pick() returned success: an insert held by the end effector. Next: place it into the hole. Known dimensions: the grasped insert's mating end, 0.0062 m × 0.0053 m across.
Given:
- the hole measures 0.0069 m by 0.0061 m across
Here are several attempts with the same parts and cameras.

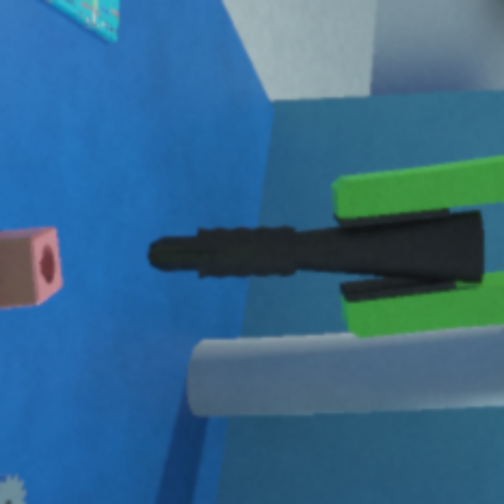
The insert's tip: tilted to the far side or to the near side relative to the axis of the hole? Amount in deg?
1° to the far side
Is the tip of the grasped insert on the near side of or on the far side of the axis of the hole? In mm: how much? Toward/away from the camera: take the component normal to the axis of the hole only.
0.2 mm to the near side
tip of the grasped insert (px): x=151, y=254

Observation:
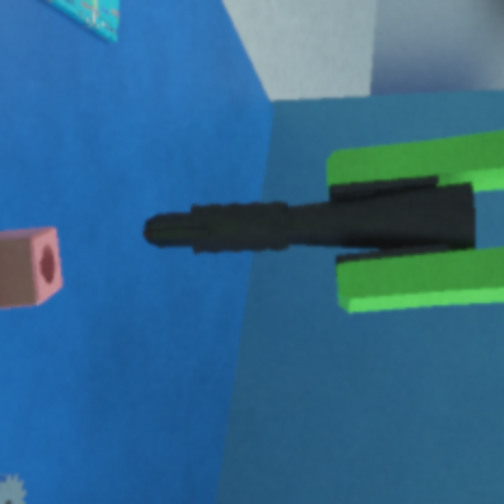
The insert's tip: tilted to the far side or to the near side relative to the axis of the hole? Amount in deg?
6° to the far side
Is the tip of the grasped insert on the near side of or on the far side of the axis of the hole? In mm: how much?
2.0 mm to the far side
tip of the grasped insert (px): x=147, y=231

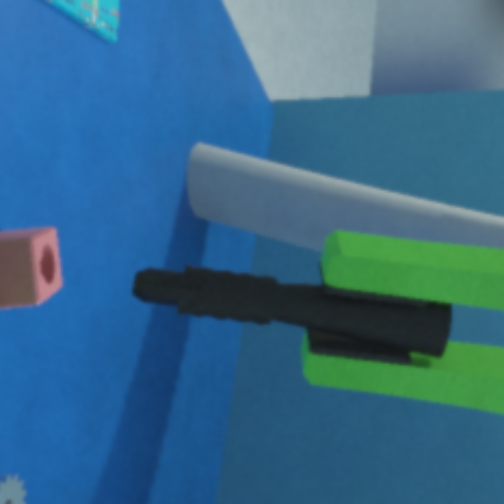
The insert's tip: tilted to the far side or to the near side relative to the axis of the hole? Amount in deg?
9° to the near side
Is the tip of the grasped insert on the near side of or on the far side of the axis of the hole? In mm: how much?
2.7 mm to the far side
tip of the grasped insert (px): x=133, y=283

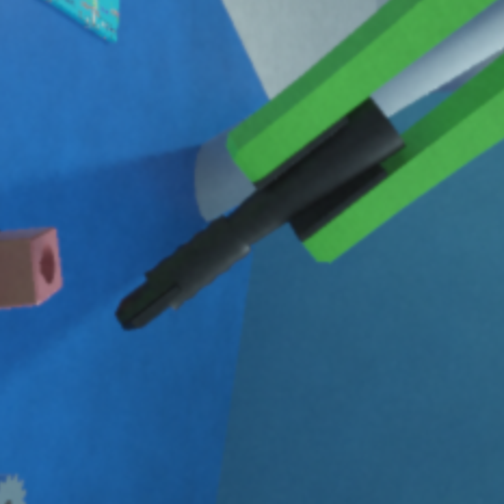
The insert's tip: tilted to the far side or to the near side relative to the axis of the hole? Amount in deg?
5° to the far side
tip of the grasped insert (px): x=122, y=321

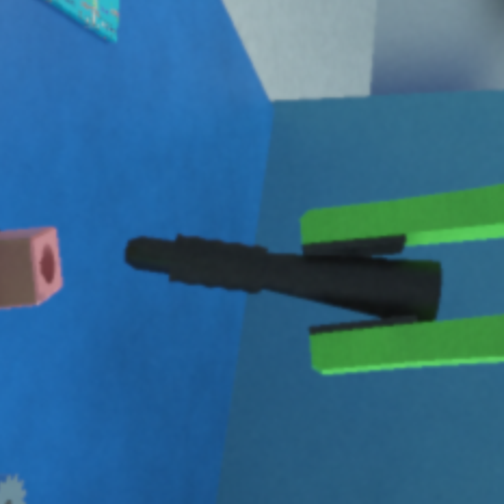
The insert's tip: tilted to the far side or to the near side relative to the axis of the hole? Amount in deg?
5° to the near side
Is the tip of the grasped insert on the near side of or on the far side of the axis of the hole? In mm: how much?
4.9 mm to the far side
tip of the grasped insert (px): x=126, y=250

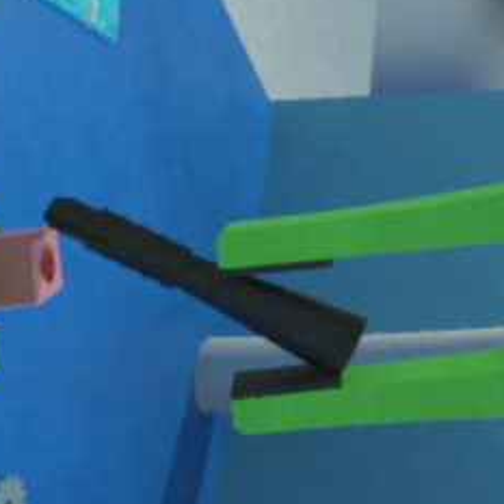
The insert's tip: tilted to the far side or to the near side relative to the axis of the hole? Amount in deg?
4° to the near side
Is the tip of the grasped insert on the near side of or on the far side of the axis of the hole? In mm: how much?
0.7 mm to the near side
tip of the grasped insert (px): x=50, y=207

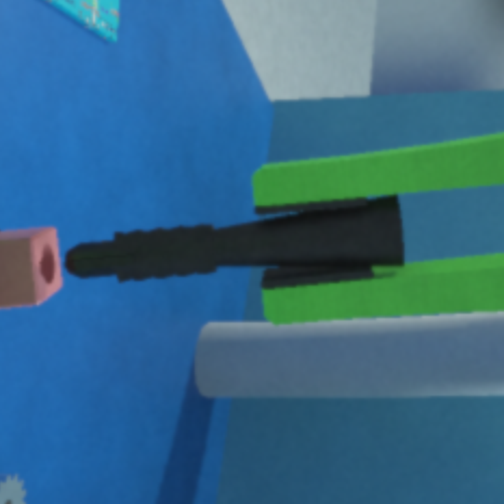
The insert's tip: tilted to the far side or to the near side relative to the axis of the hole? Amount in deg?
0°
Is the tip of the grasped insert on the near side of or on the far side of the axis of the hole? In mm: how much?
0.0 mm
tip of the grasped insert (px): x=68, y=262

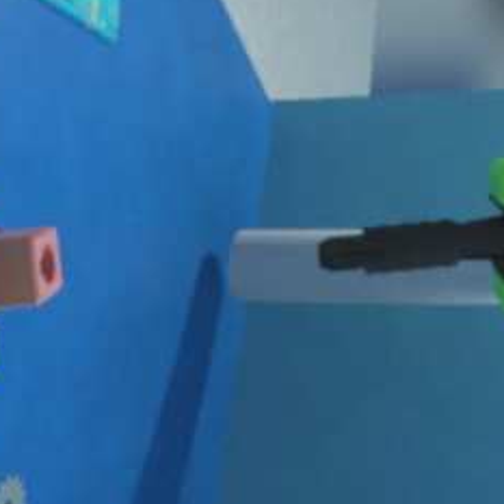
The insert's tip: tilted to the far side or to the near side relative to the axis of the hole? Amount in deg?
0°
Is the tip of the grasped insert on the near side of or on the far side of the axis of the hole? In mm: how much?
0.6 mm to the far side
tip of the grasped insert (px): x=318, y=255
